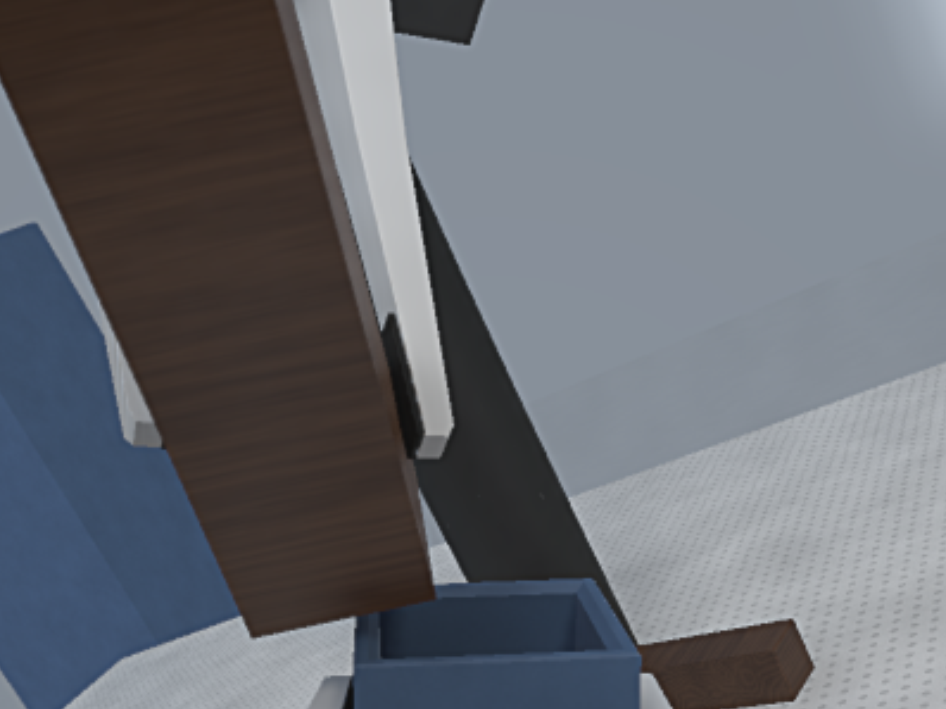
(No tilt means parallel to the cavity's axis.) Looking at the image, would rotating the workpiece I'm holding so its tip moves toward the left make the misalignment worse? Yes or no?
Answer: No
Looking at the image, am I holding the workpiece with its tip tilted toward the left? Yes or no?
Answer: No
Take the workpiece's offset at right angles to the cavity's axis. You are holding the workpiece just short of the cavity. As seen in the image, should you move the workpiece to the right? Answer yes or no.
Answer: Yes
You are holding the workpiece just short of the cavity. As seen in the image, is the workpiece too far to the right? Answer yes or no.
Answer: No
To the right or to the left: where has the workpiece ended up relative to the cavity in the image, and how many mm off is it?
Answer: To the left, 20.4 mm
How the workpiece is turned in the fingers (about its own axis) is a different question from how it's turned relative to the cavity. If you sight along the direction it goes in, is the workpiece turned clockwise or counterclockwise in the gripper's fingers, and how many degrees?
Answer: Clockwise, 7.4 degrees
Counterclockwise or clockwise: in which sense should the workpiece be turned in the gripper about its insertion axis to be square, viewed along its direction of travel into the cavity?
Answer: Counterclockwise
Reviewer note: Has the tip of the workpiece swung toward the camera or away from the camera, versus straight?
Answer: The tip has swung 31.0° away from the camera.
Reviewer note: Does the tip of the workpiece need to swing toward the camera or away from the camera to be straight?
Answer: The tip needs to swing 31.0° toward the camera.
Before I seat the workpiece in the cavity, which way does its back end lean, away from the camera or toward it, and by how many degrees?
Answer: Toward the camera, by 31.0 degrees.
